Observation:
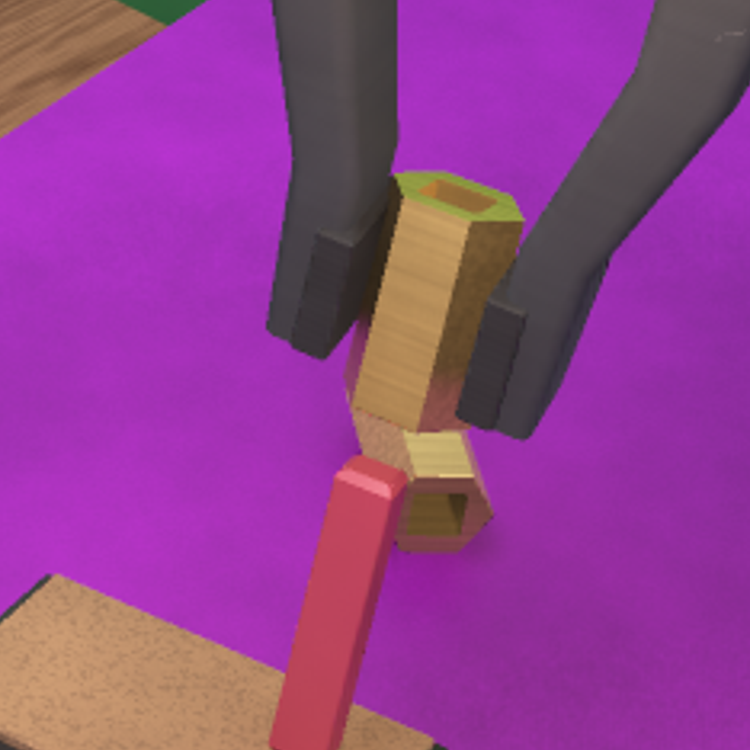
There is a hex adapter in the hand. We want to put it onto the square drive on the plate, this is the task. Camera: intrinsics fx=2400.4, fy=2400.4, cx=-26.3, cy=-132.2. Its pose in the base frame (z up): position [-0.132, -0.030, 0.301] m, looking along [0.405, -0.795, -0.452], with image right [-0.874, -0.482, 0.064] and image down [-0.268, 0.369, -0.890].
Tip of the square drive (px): x=374, y=469
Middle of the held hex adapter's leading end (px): x=405, y=403
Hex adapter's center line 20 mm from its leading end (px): x=436, y=282
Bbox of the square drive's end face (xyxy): [342, 451, 405, 487]
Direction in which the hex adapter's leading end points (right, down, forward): [-0.19, 0.96, 0.22]
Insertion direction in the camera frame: [-0.19, 0.96, 0.22]
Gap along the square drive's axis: 11.9 mm
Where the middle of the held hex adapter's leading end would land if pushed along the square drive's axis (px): x=387, y=474
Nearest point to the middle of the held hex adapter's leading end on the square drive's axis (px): x=392, y=398
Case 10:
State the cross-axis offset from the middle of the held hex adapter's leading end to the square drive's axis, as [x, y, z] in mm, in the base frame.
[2.2, 0.0, 0.0]
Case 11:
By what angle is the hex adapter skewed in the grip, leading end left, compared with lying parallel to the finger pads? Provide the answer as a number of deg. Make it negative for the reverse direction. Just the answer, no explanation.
-3
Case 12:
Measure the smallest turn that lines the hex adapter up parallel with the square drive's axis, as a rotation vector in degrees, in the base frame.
[0, 0, 0]
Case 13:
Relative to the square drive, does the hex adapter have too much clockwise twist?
Yes.
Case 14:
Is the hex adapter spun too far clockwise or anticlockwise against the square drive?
clockwise
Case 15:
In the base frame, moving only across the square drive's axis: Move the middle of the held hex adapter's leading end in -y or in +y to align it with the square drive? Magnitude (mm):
0.0 mm
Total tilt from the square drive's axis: 0 degrees
